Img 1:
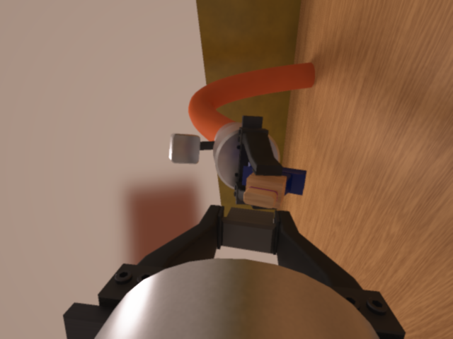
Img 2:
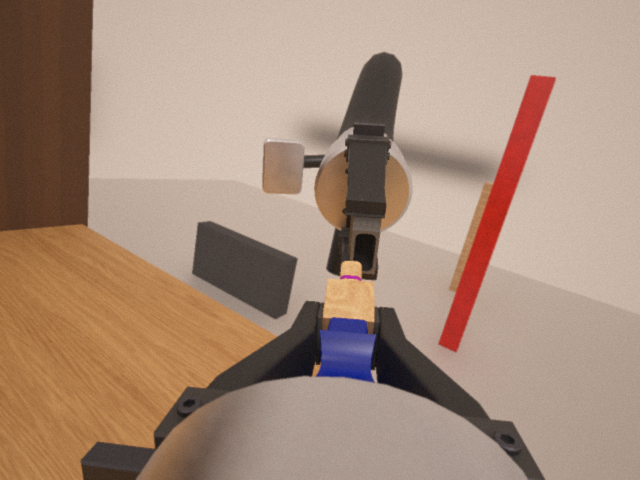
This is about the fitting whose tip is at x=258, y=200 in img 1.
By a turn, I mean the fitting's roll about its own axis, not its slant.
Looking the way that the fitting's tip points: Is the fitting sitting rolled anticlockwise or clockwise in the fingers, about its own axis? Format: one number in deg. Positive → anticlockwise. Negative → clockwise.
0
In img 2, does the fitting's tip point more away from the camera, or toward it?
Away
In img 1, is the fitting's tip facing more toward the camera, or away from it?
Toward
